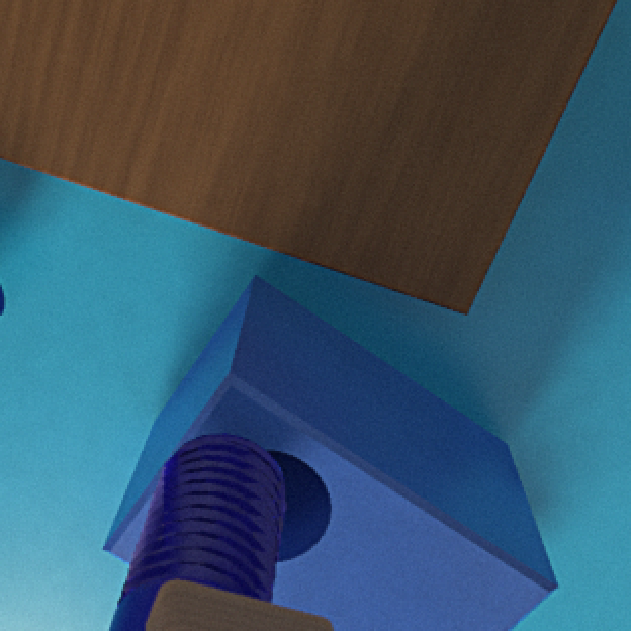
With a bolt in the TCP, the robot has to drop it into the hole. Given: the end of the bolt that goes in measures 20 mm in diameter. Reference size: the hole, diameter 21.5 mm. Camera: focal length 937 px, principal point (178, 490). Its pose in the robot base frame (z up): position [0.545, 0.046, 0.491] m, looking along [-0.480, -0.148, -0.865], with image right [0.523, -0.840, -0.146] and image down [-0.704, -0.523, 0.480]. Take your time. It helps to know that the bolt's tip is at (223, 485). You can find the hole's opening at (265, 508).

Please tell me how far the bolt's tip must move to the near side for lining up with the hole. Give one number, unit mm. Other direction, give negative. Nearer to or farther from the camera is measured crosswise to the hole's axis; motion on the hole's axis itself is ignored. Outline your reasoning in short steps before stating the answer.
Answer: Tip at (223, 485), hole at (265, 508)
Gap along the axis ≈ 5.7 mm
Pushed straight in, it lands at (227, 469)
Its miss has a component of 32.2 px to the near side
Scale that way ≈ 5.38 px/mm
Offset = 32.2 / 5.38 = 6.0 mm
Answer: -6.0
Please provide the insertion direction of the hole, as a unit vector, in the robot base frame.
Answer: [0.00, 0.00, -1.00]
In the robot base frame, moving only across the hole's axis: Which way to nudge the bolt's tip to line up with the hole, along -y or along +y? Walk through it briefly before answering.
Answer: Move right ≈ 7.1 mm, along [0.43, -0.90, 0.00]
Move to the far side ≈ 6.0 mm, along [-0.90, -0.43, 0.00]
y: 7.1 × -0.9 + 6.0 × -0.43 = -9.0 mm
Answer: -y
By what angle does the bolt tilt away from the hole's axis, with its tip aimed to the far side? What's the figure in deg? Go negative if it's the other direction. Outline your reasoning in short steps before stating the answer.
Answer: If it were straight, the bolt would be seen about 29° from end-on
It's seen about 33° from end-on
Its tail end leans 33 - 29 = 4° to the far side, so its tip points to the near side
Answer: -4
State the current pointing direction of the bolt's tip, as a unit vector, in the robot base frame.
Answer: [0.07, 0.02, -1.00]
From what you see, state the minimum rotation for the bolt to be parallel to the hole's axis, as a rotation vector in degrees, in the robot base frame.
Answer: [-1, 4, 0]
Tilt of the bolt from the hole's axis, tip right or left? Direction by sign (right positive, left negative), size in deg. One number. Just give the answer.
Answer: +1
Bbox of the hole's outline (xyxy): [200, 449, 331, 563]
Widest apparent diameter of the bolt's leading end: 116 px
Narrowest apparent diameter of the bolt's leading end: 97 px
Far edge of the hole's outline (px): (254, 562)
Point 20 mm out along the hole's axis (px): (255, 576)
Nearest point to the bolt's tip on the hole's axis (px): (262, 525)
